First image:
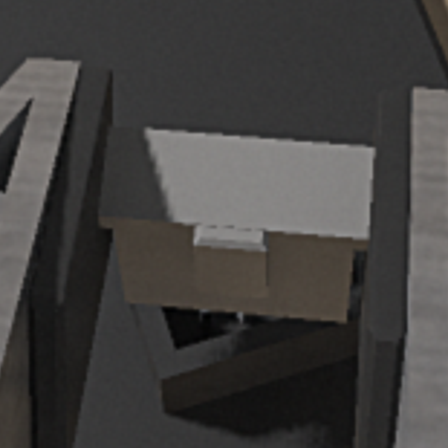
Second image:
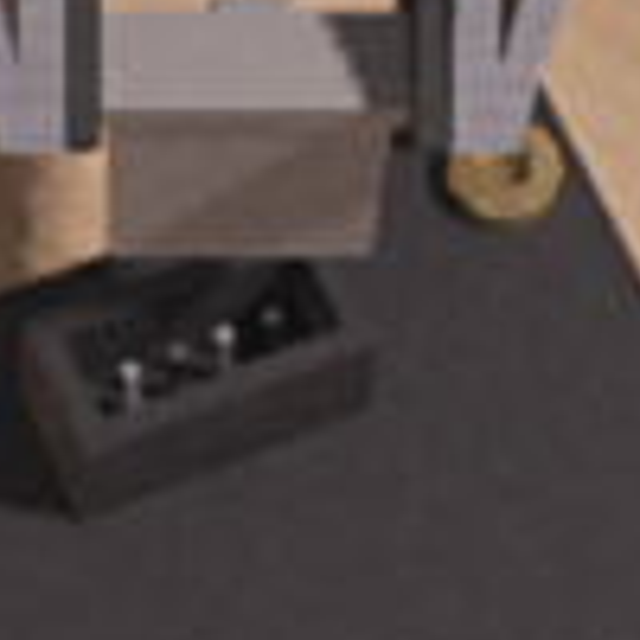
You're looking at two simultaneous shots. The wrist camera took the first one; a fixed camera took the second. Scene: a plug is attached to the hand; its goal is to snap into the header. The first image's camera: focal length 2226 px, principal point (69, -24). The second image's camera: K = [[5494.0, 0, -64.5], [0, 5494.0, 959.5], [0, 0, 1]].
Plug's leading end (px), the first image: (238, 275)
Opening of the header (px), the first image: (263, 282)
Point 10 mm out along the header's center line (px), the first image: (263, 235)
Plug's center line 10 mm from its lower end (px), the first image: (237, 224)
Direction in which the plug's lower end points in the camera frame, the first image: [0.08, 0.45, 0.89]
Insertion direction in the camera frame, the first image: [0.08, 0.45, 0.89]
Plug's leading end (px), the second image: (236, 214)
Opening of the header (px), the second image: (203, 331)
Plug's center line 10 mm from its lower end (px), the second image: (246, 128)
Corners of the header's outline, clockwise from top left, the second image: (62, 336), (302, 244), (343, 326), (102, 419)
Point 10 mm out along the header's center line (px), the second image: (211, 251)
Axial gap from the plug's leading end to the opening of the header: 9 mm
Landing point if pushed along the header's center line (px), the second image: (228, 289)
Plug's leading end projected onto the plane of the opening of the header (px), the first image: (239, 316)

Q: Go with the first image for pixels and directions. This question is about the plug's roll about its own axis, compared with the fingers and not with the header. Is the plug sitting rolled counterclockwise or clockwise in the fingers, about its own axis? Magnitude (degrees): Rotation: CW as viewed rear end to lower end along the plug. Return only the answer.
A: 0°

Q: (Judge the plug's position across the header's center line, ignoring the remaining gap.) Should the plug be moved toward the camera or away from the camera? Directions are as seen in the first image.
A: away from the camera

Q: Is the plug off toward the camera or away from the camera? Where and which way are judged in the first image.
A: toward the camera

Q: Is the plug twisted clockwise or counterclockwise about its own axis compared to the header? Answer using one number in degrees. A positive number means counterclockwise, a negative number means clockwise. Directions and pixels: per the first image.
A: -23

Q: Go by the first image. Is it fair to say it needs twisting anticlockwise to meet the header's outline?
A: Yes

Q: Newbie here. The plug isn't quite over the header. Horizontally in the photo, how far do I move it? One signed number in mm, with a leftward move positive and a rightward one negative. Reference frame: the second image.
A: +1 mm

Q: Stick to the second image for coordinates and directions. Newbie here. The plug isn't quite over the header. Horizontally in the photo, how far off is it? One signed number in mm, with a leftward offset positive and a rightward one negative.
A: -1 mm
